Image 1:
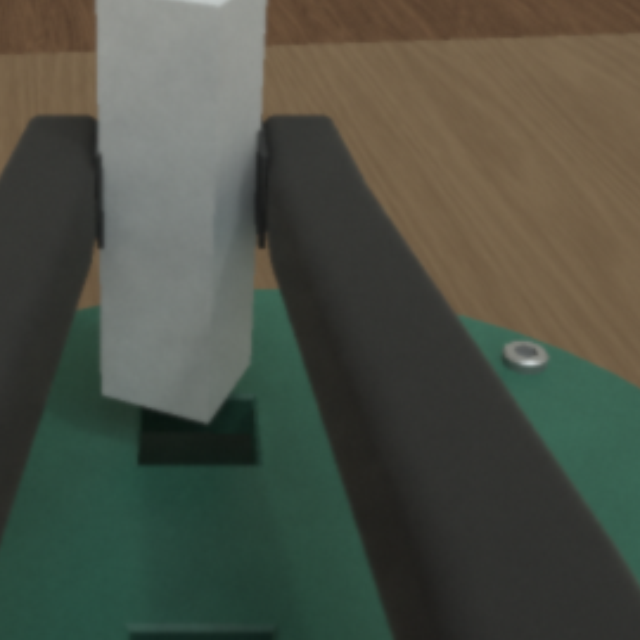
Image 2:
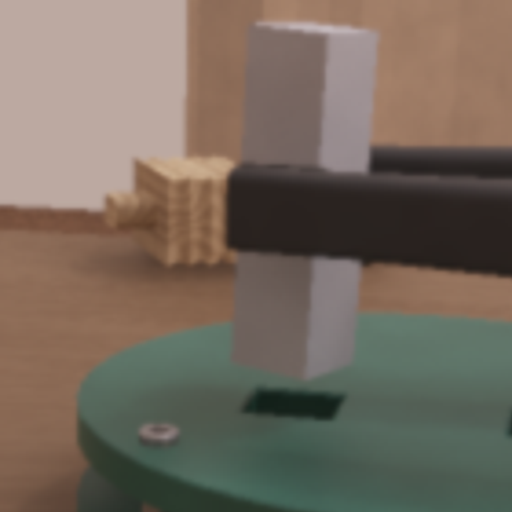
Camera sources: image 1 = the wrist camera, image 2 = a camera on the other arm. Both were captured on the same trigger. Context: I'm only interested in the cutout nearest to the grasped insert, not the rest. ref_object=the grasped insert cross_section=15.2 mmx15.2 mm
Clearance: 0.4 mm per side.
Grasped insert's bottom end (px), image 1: (177, 378)
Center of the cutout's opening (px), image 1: (197, 427)
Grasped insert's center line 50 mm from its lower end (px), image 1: (183, 24)
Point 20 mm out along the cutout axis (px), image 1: (198, 300)
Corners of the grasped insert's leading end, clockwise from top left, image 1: (149, 338), (250, 363), (207, 423), (101, 394)
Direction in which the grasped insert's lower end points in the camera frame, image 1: [-0.01, 0.90, 0.43]
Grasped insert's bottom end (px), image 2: (292, 363)
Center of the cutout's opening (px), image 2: (292, 402)
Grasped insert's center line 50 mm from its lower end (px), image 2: (311, 64)
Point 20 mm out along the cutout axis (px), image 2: (297, 290)
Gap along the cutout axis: 8.0 mm
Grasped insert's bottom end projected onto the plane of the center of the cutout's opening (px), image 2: (290, 407)
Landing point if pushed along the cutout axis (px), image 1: (177, 428)
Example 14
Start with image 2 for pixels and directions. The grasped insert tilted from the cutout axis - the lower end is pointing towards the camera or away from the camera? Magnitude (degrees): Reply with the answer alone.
0 degrees
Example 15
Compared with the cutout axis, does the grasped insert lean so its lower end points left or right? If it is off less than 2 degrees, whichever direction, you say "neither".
neither
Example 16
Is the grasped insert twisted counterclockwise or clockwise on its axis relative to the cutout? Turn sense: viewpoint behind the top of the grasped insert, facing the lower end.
Clockwise
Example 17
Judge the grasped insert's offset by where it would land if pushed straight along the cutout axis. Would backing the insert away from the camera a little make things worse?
No
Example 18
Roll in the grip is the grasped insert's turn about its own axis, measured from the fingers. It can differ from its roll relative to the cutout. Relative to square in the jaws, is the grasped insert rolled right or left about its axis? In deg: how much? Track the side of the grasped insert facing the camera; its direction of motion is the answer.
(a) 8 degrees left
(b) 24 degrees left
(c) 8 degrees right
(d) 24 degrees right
b
